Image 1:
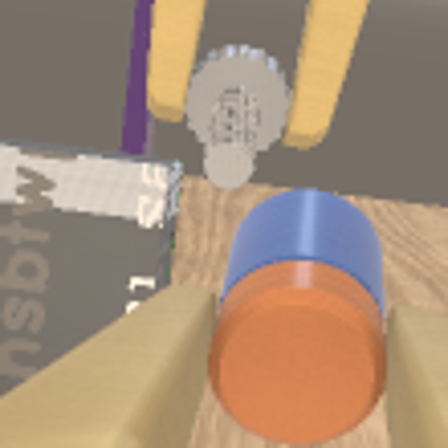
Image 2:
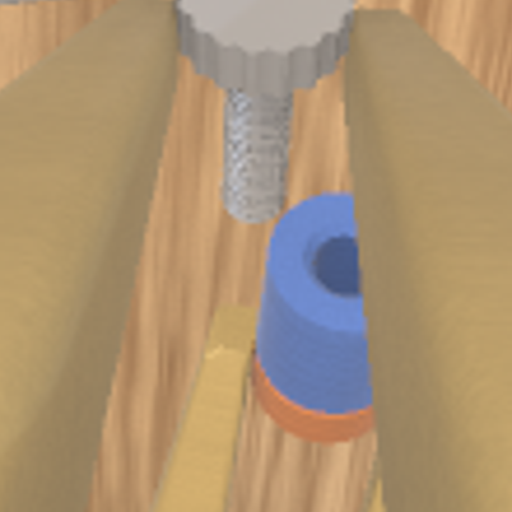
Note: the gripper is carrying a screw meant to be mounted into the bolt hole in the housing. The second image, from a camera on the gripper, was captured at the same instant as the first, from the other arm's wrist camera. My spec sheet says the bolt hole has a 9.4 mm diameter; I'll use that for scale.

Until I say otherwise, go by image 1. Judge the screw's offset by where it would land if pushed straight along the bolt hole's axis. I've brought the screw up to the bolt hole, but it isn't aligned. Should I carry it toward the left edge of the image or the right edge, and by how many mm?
The right edge, 13.8 mm

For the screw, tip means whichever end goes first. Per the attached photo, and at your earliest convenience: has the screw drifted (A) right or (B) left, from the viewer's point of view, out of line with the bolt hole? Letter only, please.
B

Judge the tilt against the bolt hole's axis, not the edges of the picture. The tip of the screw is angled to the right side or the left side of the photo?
It is angled to the right side.

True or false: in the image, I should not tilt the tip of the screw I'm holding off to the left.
False

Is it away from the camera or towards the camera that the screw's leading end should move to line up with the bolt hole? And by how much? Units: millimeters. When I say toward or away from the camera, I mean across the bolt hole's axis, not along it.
5.2 mm away

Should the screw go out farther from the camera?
Yes

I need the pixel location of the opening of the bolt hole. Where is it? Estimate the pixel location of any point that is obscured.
(306, 260)

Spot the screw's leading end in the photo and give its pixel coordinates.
(228, 166)

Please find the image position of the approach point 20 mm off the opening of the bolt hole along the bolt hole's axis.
(310, 209)

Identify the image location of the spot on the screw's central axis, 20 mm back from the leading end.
(234, 127)

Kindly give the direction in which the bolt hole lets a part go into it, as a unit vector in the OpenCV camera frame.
[-0.08, 0.42, -0.91]

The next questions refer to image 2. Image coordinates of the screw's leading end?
(253, 198)

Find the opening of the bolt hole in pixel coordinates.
(348, 259)

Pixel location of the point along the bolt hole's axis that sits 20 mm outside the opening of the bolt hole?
(367, 175)

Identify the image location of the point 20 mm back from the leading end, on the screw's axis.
(259, 98)

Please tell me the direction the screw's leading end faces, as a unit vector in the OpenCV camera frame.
[0.00, 0.67, 0.74]

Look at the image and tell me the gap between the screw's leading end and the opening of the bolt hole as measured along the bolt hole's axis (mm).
19.1

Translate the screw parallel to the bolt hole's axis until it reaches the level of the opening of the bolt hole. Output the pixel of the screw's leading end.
(243, 278)

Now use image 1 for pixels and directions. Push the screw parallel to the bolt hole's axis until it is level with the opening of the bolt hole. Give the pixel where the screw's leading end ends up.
(217, 211)
